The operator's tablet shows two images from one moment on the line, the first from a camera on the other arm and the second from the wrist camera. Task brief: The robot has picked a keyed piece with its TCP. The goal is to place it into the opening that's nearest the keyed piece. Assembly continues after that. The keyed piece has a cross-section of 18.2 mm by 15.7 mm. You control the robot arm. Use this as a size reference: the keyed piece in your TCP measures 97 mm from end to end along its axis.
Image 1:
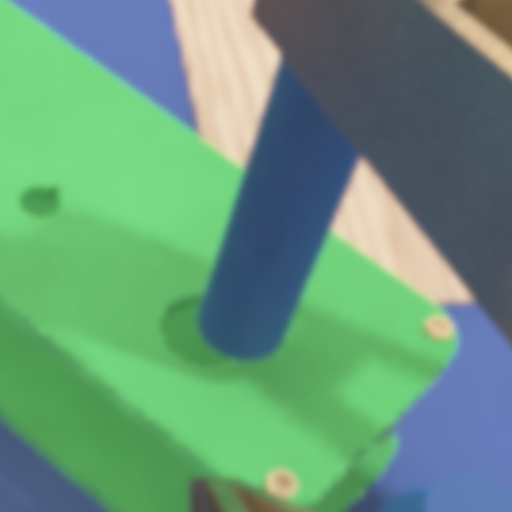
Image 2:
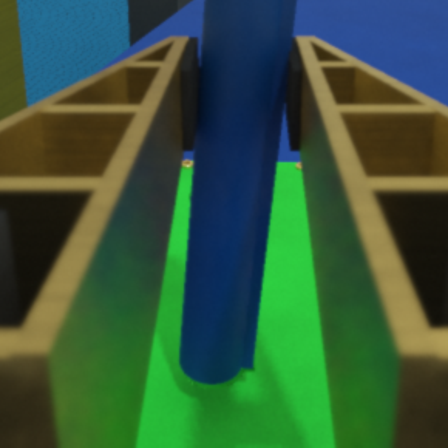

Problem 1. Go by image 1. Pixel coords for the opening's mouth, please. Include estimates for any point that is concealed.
[205, 328]
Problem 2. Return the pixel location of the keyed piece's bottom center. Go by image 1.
[241, 325]
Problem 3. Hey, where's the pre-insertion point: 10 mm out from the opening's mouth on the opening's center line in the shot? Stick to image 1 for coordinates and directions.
[215, 292]
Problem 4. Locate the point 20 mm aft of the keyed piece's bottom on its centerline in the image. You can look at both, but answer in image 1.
[271, 242]
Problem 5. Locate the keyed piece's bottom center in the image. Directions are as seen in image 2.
[210, 359]
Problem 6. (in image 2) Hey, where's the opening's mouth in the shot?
[213, 363]
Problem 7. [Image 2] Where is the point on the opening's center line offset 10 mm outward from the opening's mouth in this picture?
[213, 331]
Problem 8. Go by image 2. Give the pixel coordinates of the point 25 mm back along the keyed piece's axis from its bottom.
[218, 274]
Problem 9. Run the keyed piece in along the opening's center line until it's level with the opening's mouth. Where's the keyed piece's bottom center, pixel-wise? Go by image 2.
[210, 383]
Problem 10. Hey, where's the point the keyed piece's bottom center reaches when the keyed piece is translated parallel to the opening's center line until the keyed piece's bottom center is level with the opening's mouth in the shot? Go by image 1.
[232, 351]
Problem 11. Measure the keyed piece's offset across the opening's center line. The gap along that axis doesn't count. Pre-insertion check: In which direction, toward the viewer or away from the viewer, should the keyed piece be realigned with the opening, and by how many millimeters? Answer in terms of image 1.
Away from the viewer, 3.4 mm
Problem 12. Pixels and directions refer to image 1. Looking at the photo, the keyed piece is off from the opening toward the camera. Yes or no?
Yes
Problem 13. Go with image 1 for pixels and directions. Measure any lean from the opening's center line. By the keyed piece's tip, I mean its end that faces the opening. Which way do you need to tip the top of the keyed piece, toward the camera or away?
toward
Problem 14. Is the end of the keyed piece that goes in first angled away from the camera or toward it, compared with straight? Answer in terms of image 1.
toward
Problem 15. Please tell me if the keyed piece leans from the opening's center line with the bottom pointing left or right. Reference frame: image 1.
Left
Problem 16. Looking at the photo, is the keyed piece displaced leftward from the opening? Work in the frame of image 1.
No
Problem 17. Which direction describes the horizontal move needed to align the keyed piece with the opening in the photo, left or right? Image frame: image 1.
Left
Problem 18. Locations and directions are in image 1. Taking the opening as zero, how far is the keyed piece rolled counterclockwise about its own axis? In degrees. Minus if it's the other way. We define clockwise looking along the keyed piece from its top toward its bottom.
0
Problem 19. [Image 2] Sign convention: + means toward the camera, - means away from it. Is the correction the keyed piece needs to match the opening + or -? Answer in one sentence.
The correction is -.
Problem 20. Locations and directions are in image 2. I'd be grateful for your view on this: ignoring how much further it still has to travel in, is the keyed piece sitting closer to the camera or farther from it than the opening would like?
closer
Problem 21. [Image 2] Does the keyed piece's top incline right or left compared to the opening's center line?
Right
